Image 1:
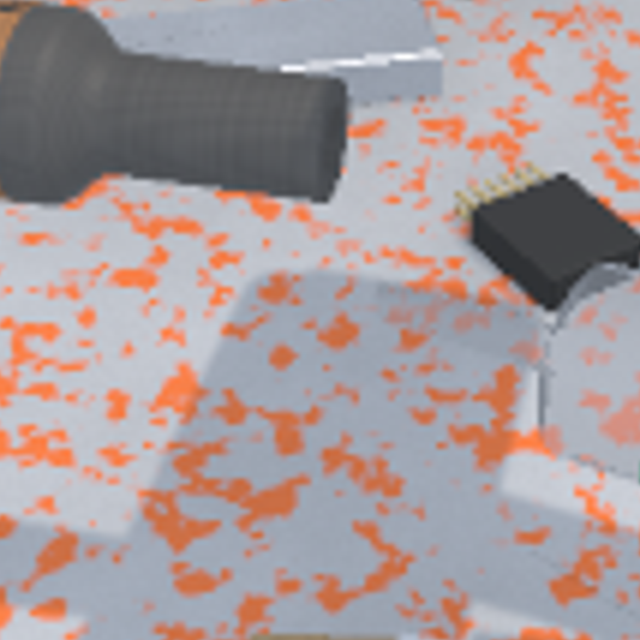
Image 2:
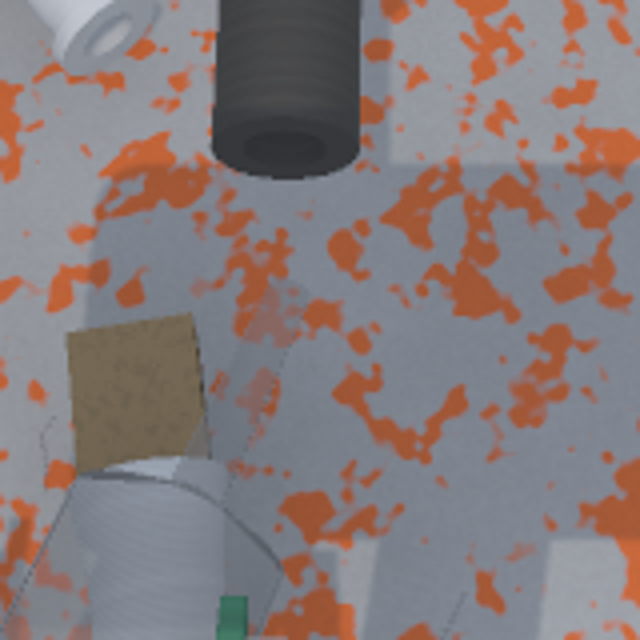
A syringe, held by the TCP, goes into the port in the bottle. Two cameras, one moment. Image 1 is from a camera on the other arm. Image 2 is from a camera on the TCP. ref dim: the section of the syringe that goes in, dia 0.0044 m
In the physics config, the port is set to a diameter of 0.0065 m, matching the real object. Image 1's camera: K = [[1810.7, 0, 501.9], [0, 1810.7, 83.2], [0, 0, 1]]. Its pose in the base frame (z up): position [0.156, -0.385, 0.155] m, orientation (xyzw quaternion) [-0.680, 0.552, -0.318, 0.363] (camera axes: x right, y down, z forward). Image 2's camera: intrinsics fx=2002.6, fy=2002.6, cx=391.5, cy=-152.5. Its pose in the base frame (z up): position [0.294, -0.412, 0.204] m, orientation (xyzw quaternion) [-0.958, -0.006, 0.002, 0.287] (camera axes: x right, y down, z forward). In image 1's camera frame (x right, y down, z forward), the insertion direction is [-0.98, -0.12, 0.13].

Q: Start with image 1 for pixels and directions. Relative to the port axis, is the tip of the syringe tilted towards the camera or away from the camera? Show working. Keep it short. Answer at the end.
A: If it were straight, the syringe would be seen about 80° from end-on
It's seen about 58° from end-on
Its back end leans 80 - 58 = 22° towards the camera, so its tip points away from the camera
Answer: Away
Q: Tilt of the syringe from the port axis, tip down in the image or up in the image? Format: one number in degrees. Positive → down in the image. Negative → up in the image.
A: -6
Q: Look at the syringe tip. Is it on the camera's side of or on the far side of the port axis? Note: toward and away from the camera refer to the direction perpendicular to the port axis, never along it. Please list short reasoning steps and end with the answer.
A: Image 1: tip at [383, 300], port at [333, 140]
Image 2: tip at [290, 289], port at [285, 149]
Let g be the gap along the axis, d the offset away from image 1's camera, and s the offset downward in image 1
s ≈ 13.9 mm
In image 1 it looks 6.6 mm out along the axis: 0.98 g + 0.22 d - 0.01 s = 6.6
In image 2 it looks 0.8 mm across the axis (right is positive): 0.83 d - 0.56 s = 0.8
Solving: g = 4.6 mm, d = 10.3 mm
Answer: Far side
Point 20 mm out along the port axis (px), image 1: [554, 168]
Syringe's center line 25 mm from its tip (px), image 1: [618, 368]
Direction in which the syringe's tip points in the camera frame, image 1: [-0.85, -0.18, 0.49]
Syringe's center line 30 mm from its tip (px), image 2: [131, 633]
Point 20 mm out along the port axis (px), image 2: [276, 409]
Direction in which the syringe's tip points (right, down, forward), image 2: [0.36, -0.70, 0.62]
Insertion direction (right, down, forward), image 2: [0.00, -0.84, 0.55]
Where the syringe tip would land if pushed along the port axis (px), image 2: [292, 237]
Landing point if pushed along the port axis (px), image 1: [336, 294]
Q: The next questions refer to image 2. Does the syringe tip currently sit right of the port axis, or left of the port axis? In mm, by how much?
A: Right, 0.8 mm
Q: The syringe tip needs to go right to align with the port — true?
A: No
